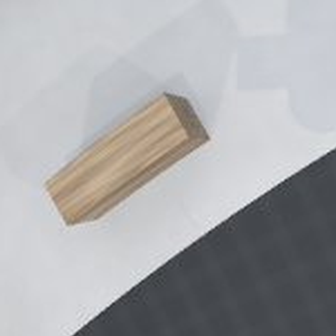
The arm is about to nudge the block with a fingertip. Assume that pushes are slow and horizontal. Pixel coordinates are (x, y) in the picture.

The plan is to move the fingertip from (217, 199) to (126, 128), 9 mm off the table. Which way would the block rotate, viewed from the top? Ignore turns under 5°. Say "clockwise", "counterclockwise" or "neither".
counterclockwise
